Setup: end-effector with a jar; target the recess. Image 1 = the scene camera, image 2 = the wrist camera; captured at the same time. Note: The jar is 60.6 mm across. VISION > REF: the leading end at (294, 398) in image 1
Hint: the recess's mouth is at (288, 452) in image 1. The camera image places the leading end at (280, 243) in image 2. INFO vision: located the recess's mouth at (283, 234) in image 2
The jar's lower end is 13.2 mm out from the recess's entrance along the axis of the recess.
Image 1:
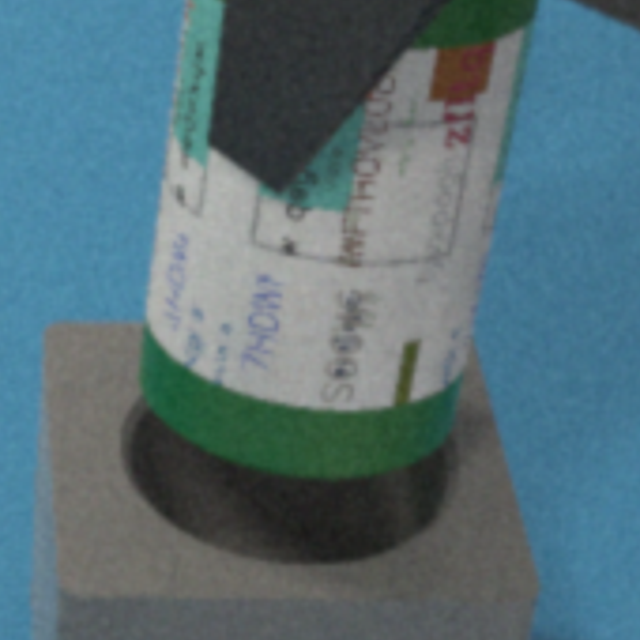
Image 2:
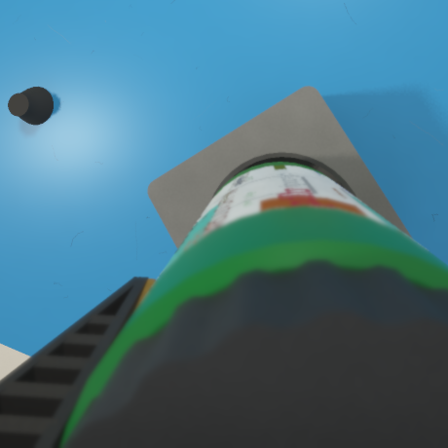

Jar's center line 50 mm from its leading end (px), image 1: (333, 165)
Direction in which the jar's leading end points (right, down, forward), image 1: [-0.06, 0.86, 0.50]
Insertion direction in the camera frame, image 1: [0.00, 0.79, 0.61]
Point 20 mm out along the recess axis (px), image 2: (279, 250)
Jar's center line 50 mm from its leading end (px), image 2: (290, 302)
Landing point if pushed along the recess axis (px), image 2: (283, 233)
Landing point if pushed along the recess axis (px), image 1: (287, 452)

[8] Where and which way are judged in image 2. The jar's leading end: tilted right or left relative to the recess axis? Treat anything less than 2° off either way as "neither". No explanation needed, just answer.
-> Left

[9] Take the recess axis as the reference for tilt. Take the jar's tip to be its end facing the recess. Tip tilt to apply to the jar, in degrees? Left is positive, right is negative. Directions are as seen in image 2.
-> -7.3°

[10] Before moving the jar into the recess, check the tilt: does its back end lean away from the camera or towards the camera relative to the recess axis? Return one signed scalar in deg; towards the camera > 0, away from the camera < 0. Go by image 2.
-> 3.1

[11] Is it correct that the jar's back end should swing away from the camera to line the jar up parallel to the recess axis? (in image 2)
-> Yes
